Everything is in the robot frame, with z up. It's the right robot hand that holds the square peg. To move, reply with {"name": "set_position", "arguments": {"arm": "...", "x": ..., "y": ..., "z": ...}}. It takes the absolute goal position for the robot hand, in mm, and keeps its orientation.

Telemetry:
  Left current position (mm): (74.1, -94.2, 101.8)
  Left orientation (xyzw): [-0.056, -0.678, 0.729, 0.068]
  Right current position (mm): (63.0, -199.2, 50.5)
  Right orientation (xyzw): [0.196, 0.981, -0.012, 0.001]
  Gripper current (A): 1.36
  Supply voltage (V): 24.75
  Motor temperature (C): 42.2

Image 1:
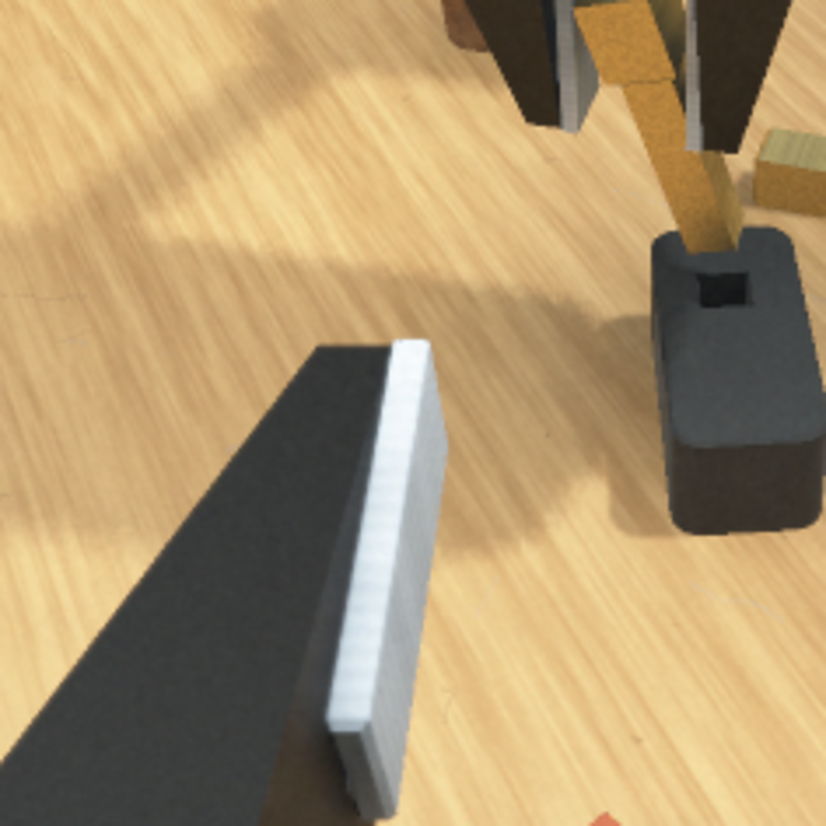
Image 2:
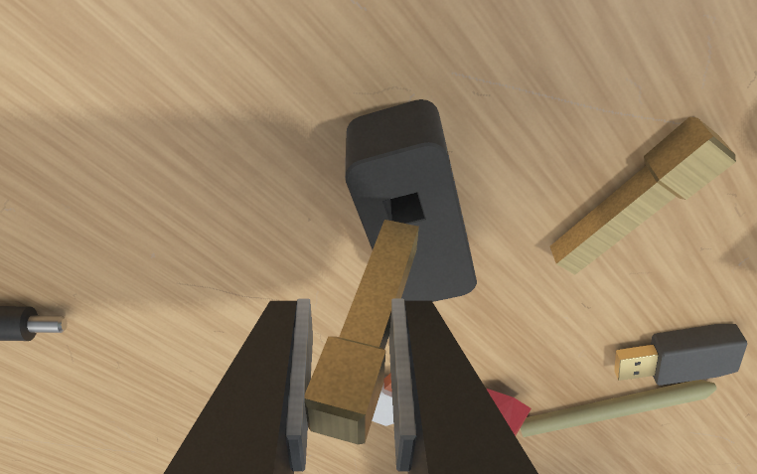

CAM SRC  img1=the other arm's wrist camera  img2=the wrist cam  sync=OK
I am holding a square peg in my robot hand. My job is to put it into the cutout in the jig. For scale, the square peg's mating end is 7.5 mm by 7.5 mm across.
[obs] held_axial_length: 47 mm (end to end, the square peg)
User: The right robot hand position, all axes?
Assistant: (63.0, -199.2, 50.5)
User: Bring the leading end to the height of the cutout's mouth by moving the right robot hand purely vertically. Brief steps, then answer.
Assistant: Now at (63.0, -199.2, 50.5)
Move by (0.0, 0.0, -9.9)
x: 63.0 + 0.0 = 63.0
y: -199.2 + 0.0 = -199.2
z: 50.5 - 9.9 = 40.6
So: {"name": "set_position", "arguments": {"arm": "right", "x": 63.0, "y": -199.2, "z": 40.6}}
